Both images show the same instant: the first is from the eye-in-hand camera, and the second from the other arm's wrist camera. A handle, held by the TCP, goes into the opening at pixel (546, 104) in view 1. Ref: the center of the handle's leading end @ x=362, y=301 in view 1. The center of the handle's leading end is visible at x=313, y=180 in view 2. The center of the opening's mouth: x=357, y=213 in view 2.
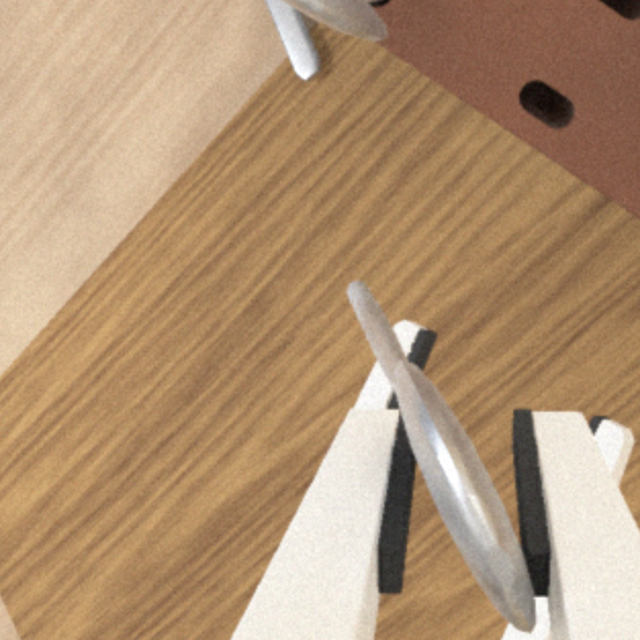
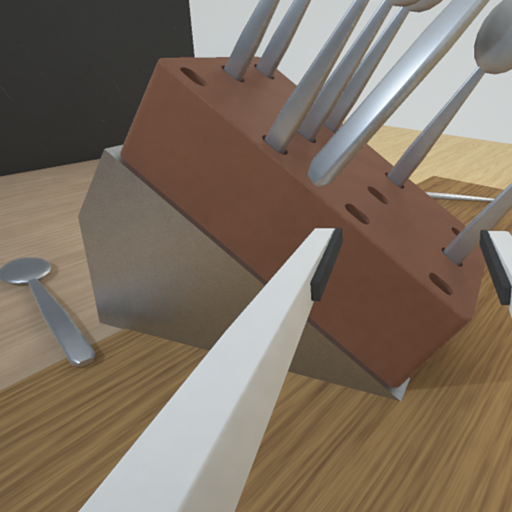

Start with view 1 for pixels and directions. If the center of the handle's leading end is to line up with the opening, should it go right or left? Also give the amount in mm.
40 mm right

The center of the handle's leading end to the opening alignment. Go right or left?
Right

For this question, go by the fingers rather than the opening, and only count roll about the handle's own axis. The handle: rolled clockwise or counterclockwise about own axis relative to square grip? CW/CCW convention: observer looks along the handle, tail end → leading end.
Counterclockwise

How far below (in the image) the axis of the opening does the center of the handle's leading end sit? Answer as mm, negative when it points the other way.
+39

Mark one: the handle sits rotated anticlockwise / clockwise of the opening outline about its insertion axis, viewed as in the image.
clockwise

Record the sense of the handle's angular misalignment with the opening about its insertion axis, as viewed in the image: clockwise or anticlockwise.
clockwise

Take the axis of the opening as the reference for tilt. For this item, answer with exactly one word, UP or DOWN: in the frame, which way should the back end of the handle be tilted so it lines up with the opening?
DOWN

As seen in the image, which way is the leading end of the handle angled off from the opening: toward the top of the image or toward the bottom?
bottom

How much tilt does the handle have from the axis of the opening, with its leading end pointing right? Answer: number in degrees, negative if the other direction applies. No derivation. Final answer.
-10
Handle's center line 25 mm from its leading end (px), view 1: x=372, y=320
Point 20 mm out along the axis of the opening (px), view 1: x=552, y=114
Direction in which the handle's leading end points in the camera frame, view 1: [-0.13, -0.17, 0.98]
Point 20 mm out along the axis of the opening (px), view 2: x=382, y=181
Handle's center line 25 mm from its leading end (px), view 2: x=366, y=120
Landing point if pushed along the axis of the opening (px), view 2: x=271, y=243
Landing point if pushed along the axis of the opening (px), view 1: x=373, y=268

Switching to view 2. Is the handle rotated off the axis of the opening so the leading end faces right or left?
Left

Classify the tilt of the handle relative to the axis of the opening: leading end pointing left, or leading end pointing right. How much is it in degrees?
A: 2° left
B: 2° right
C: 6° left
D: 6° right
C
